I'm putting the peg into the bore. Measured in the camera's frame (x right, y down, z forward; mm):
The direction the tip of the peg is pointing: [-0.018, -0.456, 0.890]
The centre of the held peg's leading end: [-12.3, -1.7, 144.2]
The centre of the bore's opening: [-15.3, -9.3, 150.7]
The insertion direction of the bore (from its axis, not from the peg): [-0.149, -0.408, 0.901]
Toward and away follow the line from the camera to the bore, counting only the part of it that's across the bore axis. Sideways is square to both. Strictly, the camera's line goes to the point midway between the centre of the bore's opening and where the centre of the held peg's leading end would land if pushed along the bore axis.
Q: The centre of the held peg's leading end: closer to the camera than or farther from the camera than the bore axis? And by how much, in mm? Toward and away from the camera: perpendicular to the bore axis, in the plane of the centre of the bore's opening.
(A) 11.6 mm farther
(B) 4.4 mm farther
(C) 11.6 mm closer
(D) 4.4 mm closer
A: B
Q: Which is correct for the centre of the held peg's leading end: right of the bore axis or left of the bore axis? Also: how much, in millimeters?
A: right, 1.1 mm
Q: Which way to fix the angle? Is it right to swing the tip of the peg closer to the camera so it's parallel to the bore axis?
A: no
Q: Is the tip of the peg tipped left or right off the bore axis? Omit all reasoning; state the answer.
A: right
